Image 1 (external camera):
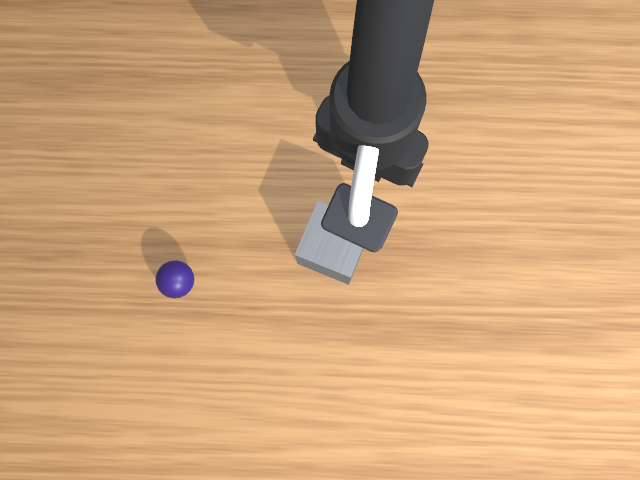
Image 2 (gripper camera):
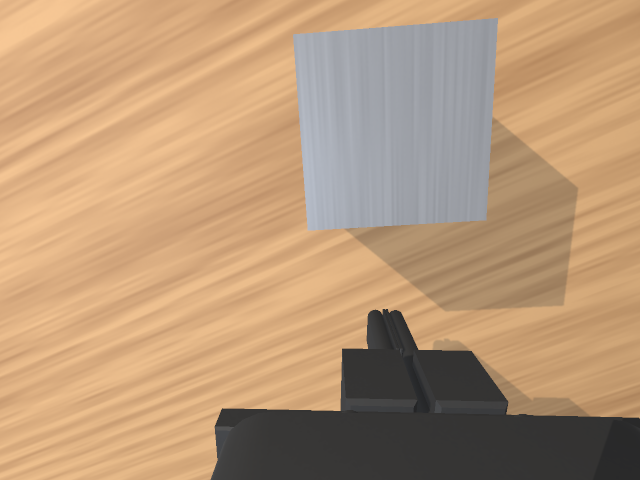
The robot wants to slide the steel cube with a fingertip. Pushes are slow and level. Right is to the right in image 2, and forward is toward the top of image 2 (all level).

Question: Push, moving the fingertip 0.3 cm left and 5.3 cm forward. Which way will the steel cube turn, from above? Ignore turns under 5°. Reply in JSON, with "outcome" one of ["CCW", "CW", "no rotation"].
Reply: {"outcome": "no rotation"}

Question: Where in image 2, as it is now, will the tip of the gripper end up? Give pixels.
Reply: (383, 184)

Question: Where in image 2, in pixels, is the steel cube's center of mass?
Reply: (380, 137)
